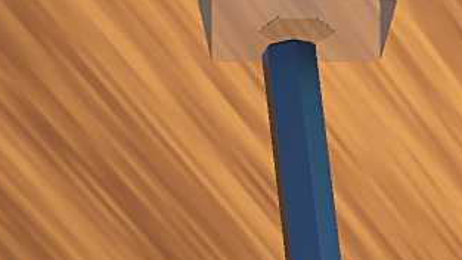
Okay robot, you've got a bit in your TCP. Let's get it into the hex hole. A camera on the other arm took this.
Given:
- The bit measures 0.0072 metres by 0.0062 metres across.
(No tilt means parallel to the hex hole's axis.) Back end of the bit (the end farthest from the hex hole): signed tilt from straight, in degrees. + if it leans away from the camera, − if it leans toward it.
5°
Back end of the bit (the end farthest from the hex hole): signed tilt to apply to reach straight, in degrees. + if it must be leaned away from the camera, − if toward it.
-5°
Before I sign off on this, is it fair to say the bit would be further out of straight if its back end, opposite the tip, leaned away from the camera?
Yes
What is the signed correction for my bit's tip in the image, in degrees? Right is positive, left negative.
7°
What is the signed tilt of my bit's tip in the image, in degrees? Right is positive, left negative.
-7°
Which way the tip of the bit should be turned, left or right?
It should be turned to the right.
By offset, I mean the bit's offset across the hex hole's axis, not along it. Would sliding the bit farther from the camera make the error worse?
Yes
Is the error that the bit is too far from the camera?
Yes
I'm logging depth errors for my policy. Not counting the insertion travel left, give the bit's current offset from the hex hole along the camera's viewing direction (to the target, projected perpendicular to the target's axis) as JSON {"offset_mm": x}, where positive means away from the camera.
{"offset_mm": 1.8}
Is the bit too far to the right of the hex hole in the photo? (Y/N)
N
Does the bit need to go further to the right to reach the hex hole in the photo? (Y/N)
Y
